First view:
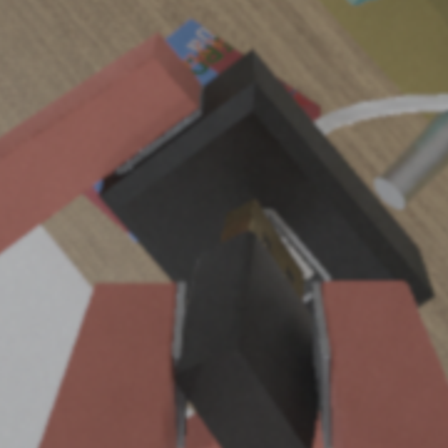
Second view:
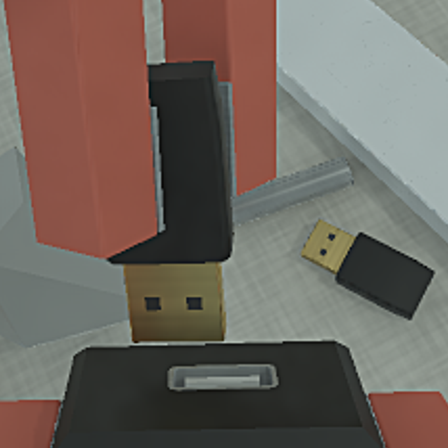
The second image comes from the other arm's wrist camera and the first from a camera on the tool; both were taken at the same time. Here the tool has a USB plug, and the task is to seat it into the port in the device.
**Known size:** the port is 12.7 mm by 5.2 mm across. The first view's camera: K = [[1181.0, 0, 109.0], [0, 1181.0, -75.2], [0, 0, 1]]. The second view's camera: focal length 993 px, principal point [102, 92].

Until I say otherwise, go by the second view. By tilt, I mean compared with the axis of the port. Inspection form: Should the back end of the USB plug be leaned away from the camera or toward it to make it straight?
The back end should be leaned 5° away from the camera.

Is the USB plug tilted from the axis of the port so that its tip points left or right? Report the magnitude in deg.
Right, 2 degrees

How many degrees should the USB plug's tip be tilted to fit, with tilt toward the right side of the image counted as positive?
-2°

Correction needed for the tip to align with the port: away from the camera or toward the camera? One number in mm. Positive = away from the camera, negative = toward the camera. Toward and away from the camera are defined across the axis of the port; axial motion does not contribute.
-1

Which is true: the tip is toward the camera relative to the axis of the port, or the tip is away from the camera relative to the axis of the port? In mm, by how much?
Away, 1 mm

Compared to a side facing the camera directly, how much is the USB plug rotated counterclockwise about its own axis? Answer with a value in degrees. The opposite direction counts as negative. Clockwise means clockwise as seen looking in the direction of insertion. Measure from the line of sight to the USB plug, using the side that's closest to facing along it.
-9

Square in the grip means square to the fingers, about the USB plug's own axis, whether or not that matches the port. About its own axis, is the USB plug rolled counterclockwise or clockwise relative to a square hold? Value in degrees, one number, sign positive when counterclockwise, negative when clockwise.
31

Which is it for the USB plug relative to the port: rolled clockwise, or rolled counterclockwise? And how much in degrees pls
Clockwise, 6 degrees

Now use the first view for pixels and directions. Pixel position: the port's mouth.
[282, 256]

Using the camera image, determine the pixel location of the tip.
[265, 243]

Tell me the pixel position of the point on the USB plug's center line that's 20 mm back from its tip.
[254, 331]

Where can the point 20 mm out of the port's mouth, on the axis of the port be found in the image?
[290, 340]

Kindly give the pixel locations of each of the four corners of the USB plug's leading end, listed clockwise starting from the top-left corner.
[225, 213], [255, 197], [306, 273], [276, 288]

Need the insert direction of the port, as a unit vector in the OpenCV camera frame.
[0.10, -0.21, 0.97]

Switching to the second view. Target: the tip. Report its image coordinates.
[179, 334]

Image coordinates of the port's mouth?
[222, 377]

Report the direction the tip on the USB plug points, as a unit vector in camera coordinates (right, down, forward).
[0.11, 0.95, 0.28]

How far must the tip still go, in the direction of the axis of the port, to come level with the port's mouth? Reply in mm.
6 mm

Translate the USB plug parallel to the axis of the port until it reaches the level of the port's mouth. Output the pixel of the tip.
[181, 373]

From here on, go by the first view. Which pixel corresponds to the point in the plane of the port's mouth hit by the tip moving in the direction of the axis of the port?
[264, 223]
